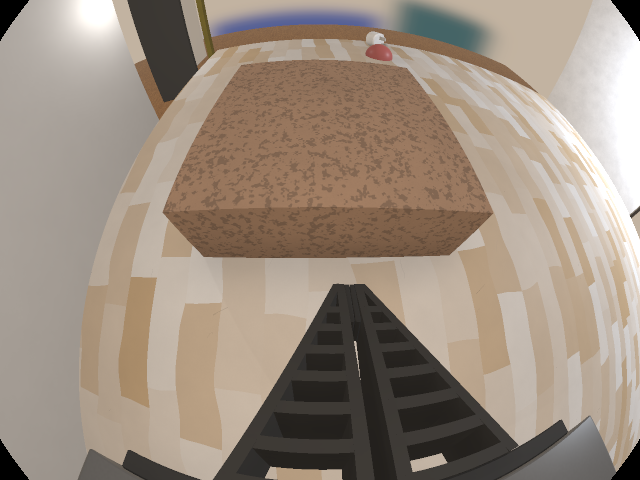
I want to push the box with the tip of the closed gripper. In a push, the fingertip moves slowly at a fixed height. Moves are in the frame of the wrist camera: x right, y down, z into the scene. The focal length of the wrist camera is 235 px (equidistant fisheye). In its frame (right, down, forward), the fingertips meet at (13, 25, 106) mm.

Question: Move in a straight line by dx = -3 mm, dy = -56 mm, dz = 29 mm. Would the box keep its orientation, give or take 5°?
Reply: Yes.
